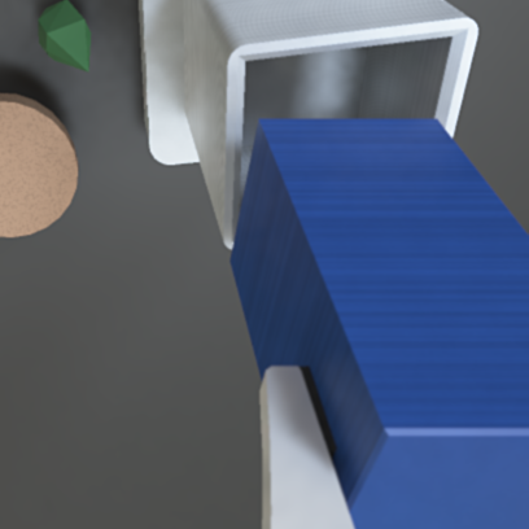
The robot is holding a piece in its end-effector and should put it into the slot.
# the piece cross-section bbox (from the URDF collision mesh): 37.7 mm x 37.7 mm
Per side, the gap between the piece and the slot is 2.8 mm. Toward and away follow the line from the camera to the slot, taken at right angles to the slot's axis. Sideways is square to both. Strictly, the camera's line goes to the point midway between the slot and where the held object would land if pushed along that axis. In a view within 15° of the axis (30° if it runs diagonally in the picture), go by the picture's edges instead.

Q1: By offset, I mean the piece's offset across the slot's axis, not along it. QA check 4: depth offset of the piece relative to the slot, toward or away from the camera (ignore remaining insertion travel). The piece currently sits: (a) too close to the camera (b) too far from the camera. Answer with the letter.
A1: b
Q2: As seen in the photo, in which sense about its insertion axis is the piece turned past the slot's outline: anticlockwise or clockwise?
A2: clockwise
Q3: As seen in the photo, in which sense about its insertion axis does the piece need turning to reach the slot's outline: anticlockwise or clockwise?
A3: anticlockwise
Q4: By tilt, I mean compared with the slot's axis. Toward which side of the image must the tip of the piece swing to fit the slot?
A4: Left
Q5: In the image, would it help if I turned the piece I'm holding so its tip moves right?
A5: No
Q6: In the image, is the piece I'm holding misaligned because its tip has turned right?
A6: Yes
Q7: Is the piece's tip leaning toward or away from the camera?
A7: It's leaning toward the camera.
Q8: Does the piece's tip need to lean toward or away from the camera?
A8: It needs to lean away from the camera.
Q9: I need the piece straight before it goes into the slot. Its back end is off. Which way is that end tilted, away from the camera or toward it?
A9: Away from the camera.
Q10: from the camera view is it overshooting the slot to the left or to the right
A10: to the left
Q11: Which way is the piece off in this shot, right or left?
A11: It's off to the left.
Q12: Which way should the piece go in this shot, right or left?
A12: It should go right.
